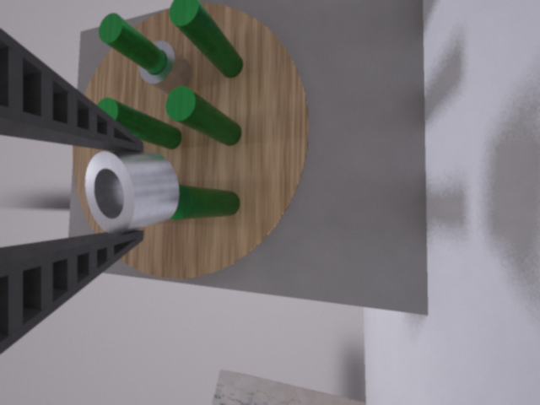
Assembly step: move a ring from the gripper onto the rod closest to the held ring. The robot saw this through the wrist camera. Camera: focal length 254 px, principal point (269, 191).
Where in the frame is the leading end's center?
(154, 187)
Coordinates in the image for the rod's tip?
(176, 202)
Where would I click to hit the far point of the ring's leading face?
(132, 185)
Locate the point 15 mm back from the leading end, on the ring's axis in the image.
(108, 193)
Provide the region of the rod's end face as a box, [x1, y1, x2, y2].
[161, 184, 191, 220]
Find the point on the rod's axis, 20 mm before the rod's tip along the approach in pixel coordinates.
(133, 201)
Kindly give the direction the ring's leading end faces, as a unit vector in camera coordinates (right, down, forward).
[0.48, -0.12, 0.87]
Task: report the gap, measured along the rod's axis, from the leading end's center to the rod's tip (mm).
11.7 mm
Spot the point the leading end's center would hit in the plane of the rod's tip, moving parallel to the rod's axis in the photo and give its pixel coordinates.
(177, 189)
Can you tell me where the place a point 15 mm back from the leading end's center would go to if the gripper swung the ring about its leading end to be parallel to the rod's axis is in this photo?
(114, 184)
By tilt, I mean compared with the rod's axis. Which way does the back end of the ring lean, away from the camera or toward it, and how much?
Away from the camera, 10 degrees.
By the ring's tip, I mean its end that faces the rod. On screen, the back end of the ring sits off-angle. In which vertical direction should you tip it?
Up
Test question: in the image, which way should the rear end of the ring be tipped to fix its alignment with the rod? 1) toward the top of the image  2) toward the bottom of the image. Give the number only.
1
